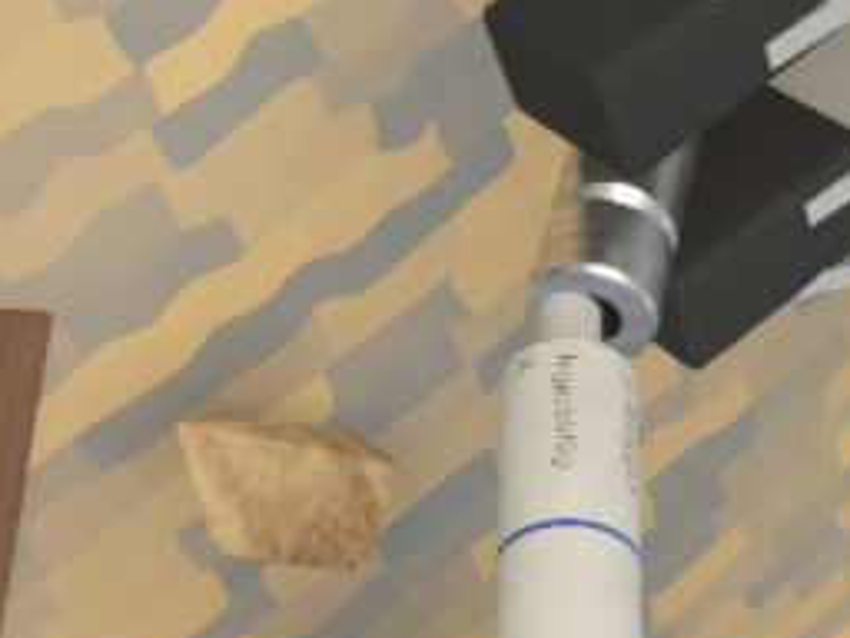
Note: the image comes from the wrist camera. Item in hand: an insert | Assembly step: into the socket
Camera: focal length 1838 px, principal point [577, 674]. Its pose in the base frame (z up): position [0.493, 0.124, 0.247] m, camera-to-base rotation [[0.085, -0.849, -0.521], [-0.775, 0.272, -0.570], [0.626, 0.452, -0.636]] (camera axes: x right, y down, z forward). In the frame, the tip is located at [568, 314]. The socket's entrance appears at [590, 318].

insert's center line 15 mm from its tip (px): [568, 481]
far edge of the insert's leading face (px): [563, 336]
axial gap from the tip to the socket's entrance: 10.8 mm
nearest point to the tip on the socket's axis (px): [564, 421]
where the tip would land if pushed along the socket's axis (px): [597, 208]

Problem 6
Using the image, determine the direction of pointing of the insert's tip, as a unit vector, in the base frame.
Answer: [0.42, -0.54, -0.73]

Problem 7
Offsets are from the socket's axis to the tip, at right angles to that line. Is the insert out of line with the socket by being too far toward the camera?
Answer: Yes

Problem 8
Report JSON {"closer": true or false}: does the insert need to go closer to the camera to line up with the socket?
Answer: {"closer": false}

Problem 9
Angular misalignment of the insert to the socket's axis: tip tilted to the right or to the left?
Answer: left

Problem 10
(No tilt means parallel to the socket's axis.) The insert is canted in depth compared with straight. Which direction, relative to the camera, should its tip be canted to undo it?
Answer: Toward the camera

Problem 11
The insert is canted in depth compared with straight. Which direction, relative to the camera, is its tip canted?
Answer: Away from the camera
